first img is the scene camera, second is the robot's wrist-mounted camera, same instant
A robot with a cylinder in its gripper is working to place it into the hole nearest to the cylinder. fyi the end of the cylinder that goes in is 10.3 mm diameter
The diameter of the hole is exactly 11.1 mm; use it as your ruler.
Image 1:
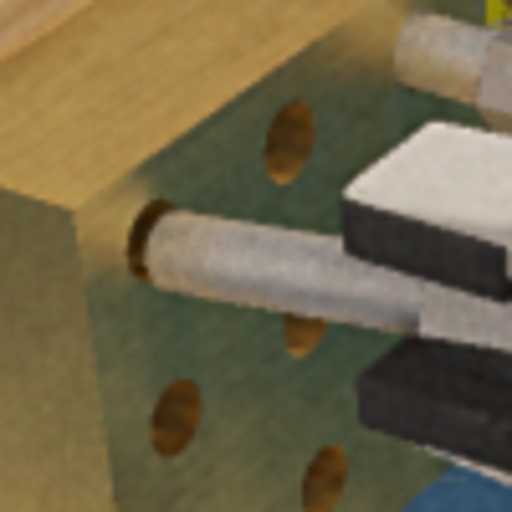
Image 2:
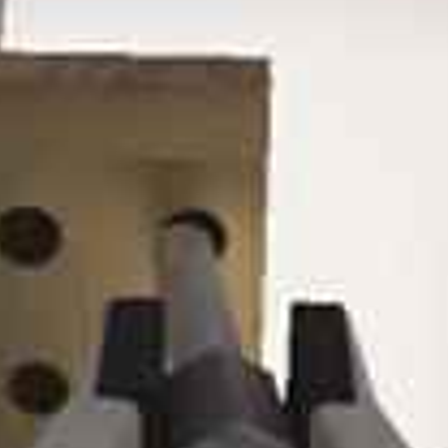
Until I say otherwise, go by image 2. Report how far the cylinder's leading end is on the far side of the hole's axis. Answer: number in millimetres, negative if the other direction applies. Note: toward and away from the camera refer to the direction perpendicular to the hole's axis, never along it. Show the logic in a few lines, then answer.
Image 2: tip at [181, 249], hole at [193, 239]
Image 1: tip at [166, 250], hole at [153, 240]
Let g be the gap along the axis, d the offset away from image 2's camera, and s the offset to the right in image 2
s ≈ -1.9 mm
In image 2 it looks 1.7 mm out along the axis: 0.44 g + 0.9 d + 0.01 s = 1.7
In image 1 it looks 1.9 mm out along the axis: 0.82 g + 0.47 d - 0.32 s = 1.9
Solving: g = 0.7 mm, d = 1.6 mm
Answer: 1.6
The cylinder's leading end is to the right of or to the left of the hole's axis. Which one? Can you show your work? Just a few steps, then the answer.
Tip at [181, 249], hole at [193, 239]
Gap along the axis ≈ 0.7 mm
Pushed straight in, it lands at [181, 247]
Its miss has a component of 11.7 px left
Scale that way ≈ 6.08 px/mm
Offset = 11.7 / 6.08 = 1.9 mm
Answer: left
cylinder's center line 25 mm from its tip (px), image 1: [318, 276]
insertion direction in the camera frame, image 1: [-0.85, -0.32, 0.42]
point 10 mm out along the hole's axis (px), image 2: [192, 267]
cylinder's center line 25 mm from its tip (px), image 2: [198, 322]
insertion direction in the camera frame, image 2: [0.00, -0.50, 0.86]
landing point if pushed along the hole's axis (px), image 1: [162, 248]
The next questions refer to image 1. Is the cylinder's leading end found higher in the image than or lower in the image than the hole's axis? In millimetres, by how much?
0.7 mm lower
